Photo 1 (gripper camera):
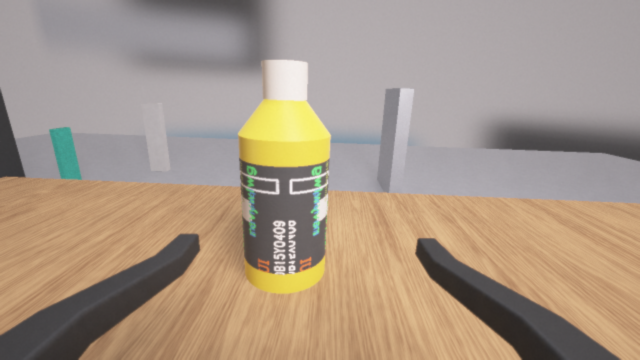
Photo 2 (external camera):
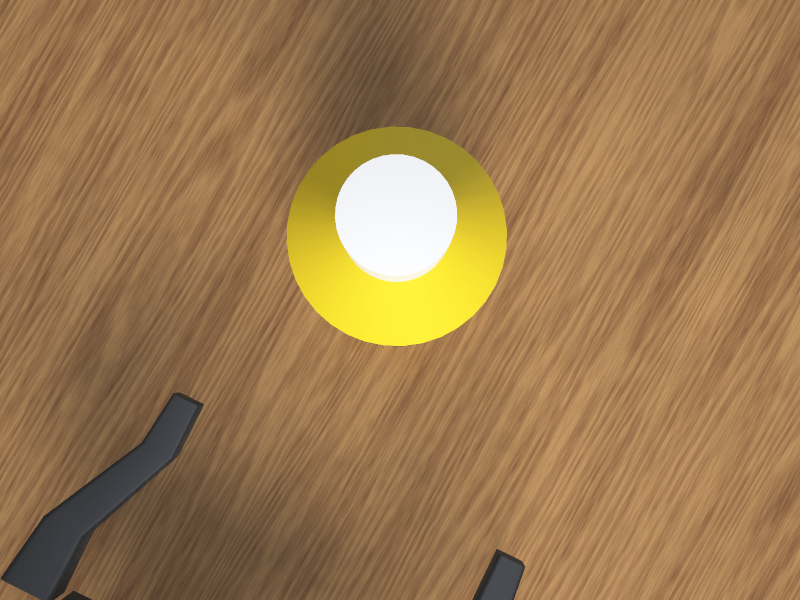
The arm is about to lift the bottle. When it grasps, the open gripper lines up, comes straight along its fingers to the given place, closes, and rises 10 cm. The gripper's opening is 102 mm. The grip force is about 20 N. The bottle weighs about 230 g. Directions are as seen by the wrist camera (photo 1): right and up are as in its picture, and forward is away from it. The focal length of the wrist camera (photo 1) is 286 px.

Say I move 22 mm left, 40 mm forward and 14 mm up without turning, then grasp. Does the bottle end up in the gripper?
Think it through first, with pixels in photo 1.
Open fingertips: (190, 204) and (357, 208)
Their height above the table: 61 mm
Way in: clear.
The fingers overlap it by 3 mm from their tips.
They meet a corner or a slope.
That's too steep for friction to hold.
Answer: No
